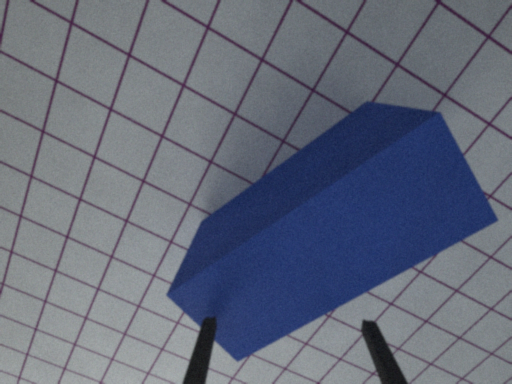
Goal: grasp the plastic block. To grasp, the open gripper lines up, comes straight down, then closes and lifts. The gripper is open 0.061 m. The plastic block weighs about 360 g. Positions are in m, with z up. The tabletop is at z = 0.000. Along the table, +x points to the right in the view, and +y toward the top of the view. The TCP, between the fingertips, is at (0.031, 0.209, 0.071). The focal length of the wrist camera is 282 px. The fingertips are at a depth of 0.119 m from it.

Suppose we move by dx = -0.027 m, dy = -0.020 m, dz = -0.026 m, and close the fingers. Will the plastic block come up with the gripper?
No
